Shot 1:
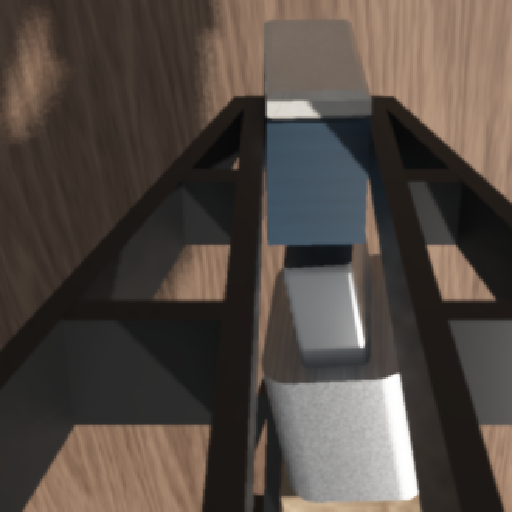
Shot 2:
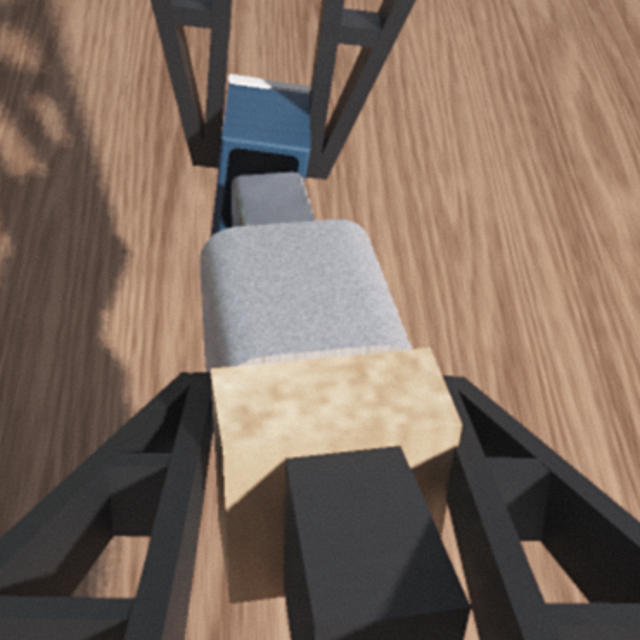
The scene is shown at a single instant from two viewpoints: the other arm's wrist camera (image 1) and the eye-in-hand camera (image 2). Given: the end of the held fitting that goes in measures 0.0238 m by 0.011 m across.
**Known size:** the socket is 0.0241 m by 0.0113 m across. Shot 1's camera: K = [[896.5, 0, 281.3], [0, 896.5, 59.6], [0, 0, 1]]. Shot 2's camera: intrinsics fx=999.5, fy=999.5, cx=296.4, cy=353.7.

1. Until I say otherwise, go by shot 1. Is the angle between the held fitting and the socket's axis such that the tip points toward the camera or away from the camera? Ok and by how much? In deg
toward, 1 degree
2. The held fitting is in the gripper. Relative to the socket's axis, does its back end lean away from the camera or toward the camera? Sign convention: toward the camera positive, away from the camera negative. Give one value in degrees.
-1
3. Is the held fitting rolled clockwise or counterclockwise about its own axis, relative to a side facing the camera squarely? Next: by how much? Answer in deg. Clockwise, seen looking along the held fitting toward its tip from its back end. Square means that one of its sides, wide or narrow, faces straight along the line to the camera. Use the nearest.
counterclockwise, 10 degrees
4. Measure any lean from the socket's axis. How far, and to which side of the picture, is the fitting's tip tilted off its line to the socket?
10° to the left
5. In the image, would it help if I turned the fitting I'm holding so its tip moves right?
Yes
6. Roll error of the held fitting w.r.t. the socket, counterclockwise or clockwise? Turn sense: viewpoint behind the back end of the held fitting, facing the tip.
counterclockwise
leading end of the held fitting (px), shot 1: [321, 221]
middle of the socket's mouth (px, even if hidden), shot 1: [310, 194]
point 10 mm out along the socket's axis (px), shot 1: [309, 246]
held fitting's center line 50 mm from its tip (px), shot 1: [362, 441]
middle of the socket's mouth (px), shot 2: [255, 216]
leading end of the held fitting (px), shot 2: [265, 235]
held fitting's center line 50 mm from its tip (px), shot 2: [323, 459]
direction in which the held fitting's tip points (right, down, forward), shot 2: [-0.17, -0.65, 0.74]
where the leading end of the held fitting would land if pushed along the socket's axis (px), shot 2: [266, 218]
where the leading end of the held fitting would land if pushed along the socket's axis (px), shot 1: [322, 193]
